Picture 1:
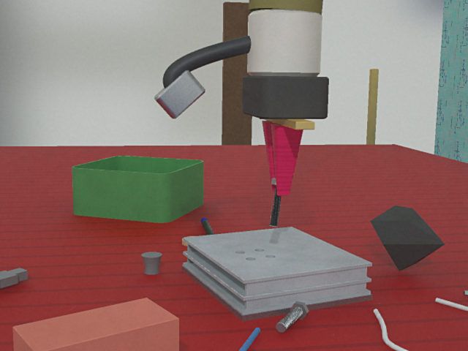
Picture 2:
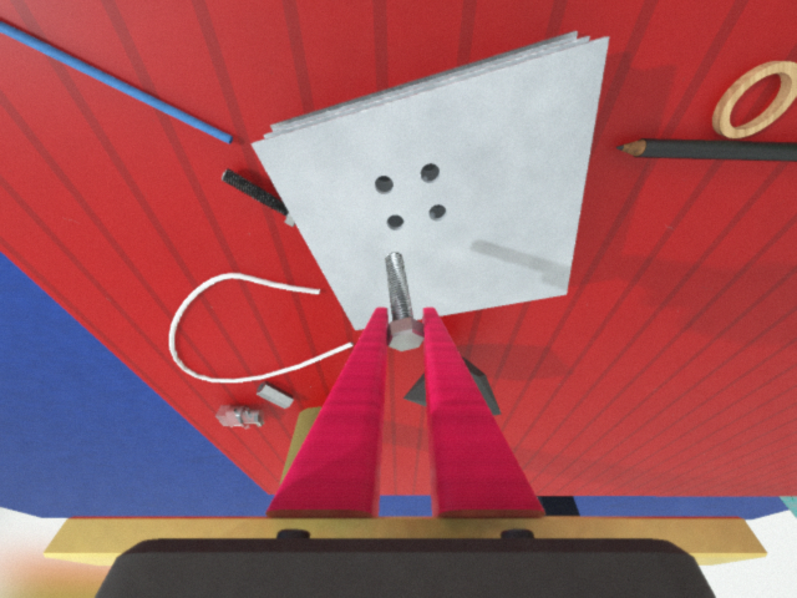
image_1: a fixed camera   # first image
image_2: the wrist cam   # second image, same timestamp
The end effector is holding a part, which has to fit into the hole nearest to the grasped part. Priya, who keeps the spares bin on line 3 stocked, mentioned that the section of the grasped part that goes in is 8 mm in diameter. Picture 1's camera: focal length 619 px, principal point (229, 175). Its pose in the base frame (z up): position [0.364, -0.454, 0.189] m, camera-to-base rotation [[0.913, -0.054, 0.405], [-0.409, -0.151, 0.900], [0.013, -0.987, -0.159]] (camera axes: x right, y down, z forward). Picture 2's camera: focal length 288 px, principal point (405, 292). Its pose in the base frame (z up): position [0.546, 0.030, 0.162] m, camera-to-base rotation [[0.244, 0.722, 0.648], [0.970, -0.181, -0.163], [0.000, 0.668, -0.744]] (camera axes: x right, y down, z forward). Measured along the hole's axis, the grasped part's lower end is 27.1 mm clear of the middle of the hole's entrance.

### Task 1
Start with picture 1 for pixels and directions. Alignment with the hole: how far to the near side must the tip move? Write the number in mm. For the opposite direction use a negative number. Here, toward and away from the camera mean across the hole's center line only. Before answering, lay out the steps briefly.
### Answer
Picture 1: tip at (273, 226), hole at (270, 256)
Picture 2: tip at (393, 257), hole at (395, 222)
Let g be the gap along the axis, d the offset away from picture 1's camera, and s the offset to the right in picture 1
s ≈ 2.0 mm
In picture 1 it looks 26.1 mm out along the axis: 0.96 g + 0.28 d = 26.1
In picture 2 it looks 0.1 mm across the axis (right is positive): 0.98 d - 0.18 s = 0.1
Solving: g = 27.1 mm, d = 0.5 mm
Answer: 0.5
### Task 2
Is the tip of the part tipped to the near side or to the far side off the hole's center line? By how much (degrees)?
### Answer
Near side, 9°
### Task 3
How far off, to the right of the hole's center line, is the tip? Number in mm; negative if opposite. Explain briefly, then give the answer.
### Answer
Tip at (273, 226), hole at (270, 256)
Gap along the axis ≈ 27.1 mm
Pushed straight in, it lands at (272, 256)
Its miss has a component of 2.3 px right
Scale that way ≈ 1.15 px/mm
Offset = 2.3 / 1.15 = 2.0 mm
Answer: 2.0
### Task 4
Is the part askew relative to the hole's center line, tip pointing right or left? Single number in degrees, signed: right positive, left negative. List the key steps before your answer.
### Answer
Tip at (273, 226)
20 mm back along its center line: (276, 203)
If it were straight, that would be at (274, 203)
The difference has a component of 2.7 px right
At about 1.16 px/mm, that's 2.7 / 1.16 = 2.3 mm
Its tail end leans asin(2.3 / 20) = 7° that way, so its tip points left
Answer: -7
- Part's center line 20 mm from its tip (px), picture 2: (399, 293)
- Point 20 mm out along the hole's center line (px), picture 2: (394, 244)
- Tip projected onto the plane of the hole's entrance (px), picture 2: (395, 226)
